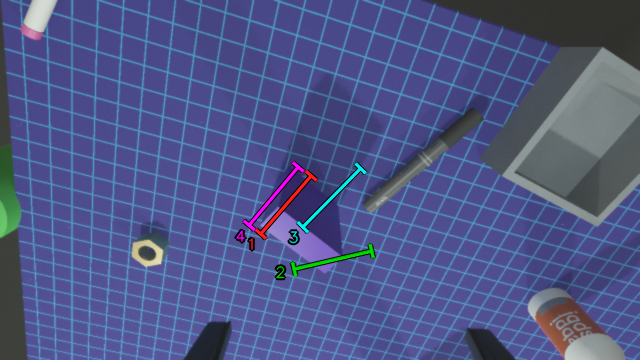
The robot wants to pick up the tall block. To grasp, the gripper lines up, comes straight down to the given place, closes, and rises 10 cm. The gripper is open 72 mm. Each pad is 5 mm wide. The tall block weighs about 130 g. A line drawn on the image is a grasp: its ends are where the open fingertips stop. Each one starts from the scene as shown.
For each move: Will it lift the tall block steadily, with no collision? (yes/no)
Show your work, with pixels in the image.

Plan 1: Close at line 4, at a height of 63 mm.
Open fingertips: (249, 225) and (298, 167)
Way in: clear.
The fingers overlap it by 30 mm from their tips.
Width at the pads: 21 mm
Once gripped, the pads press on it about 10° from head-on.
Weight: about 130 g
Center of mass: (305, 214), 35 mm horizontally from the middle of where it's gripped
The pads can hold that.
Answer: yes

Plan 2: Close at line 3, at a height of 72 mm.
Open fingertips: (302, 227) and (360, 168)
Way in: a finger hits the tall block at (303, 242).
Answer: no

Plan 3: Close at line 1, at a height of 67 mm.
Open fingertips: (260, 233) and (311, 175)
Way in: clear.
The fingers overlap it by 25 mm from their tips.
Width at the pads: 22 mm
Once gripped, the pads press on it head-on.
Weight: about 130 g
Center of mass: (305, 214), 25 mm horizontally from the middle of where it's gripped
The pads can hold that.
Answer: yes
